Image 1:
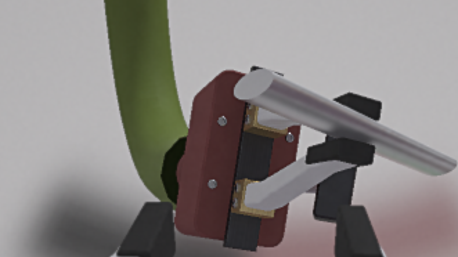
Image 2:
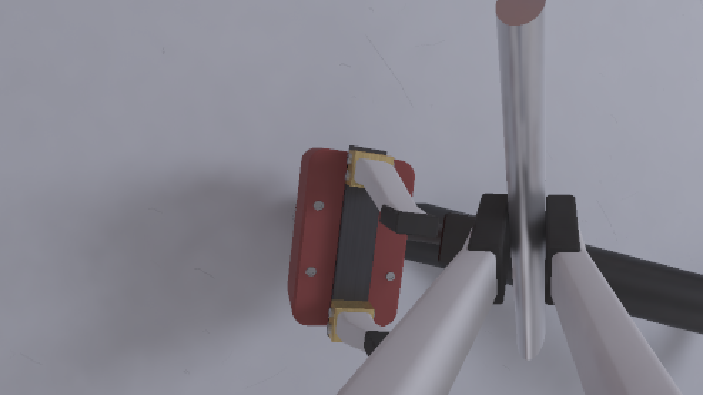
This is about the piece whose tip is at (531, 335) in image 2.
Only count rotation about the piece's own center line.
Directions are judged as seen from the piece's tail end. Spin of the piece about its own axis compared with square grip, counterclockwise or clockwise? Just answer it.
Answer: clockwise
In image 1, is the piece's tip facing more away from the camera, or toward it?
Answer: toward
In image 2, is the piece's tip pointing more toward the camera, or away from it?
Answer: away
